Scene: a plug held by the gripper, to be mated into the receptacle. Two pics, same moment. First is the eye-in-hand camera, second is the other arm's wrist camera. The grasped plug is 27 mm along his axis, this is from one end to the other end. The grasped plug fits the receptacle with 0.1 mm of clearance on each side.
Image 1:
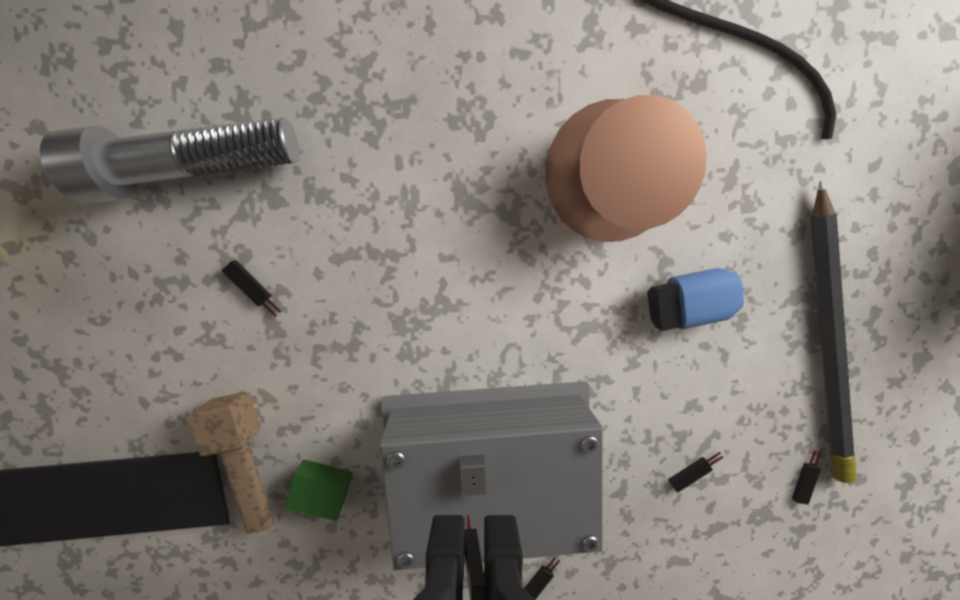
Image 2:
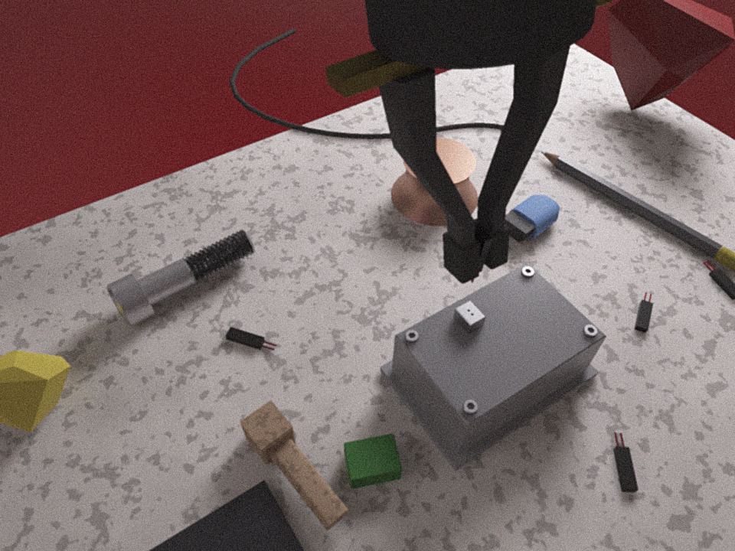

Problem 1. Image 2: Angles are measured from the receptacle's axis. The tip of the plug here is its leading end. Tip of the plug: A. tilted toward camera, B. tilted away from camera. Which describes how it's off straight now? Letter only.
A

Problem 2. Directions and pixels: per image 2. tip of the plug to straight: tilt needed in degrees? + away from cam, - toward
+3°

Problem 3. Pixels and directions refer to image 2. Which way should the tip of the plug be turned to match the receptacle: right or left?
Right

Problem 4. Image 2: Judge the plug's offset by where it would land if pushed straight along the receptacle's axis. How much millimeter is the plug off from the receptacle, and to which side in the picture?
3.5 mm to the left
